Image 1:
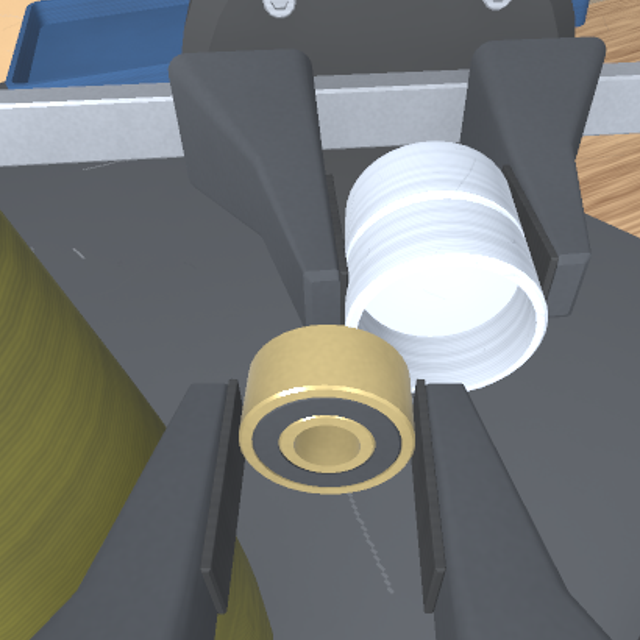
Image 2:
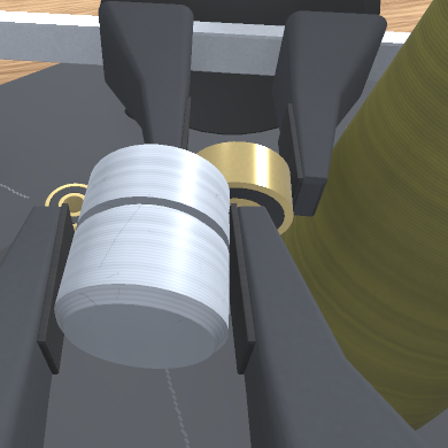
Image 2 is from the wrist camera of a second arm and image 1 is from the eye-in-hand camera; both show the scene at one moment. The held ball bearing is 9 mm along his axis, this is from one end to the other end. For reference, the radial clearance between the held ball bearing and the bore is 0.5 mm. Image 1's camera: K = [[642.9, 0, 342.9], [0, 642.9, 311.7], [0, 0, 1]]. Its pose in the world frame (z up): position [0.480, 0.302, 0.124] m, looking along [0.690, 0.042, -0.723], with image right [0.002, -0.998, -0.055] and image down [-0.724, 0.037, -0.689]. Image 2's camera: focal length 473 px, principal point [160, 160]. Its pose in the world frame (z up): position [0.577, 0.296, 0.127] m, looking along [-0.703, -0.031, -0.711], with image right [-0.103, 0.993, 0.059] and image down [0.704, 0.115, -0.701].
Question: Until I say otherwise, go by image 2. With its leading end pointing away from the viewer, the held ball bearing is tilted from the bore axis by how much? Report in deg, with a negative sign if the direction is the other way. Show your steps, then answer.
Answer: Leading end at [236, 216]
10 mm back along its center line: [236, 171]
If it were straight, that would be at [236, 172]
The difference has a component of 1.6 px toward the viewer
At about 3.64 px/mm, that's 1.6 / 3.64 = 0.4 mm
Its back end leans asin(0.4 / 10) = 2° that way, so its leading end points away from the viewer
Answer: +2
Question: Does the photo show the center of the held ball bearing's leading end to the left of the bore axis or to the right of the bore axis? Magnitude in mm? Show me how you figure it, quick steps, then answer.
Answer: Leading end at [236, 216], bore at [159, 192]
Gap along the axis ≈ 1.6 mm
Pushed straight in, it lands at [236, 224]
Its miss has a component of 78.9 px to the right
Scale that way ≈ 6.11 px/mm
Offset = 78.9 / 6.11 = 12.9 mm
Answer: right, 12.9 mm
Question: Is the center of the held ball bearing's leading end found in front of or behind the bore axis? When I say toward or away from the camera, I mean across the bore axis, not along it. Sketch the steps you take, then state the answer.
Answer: Image 2: leading end at [236, 216], bore at [159, 192]
Image 1: leading end at [329, 383], bore at [445, 333]
Let g be the gap along the axis, d the offset away from image 2's camera, and s the offset to the right in image 2
s ≈ 12.9 mm
In image 2 it looks -2.3 mm out along the axis: 0.78 g - 0.62 d + 0.07 s = -2.3
In image 1 it looks 3.8 mm out along the axis: 0.73 g + 0.66 d - 0.16 s = 3.8
Solving: g = 1.6 mm, d = 7.1 mm
Answer: behind
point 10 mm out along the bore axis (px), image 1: [456, 406]
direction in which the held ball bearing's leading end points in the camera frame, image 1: [0.01, -0.67, 0.75]
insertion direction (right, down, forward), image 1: [0.00, -0.70, 0.71]
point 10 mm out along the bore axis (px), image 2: [165, 147]
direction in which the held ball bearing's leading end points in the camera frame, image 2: [-0.11, 0.76, -0.64]
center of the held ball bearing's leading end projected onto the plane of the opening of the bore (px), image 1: [329, 373]
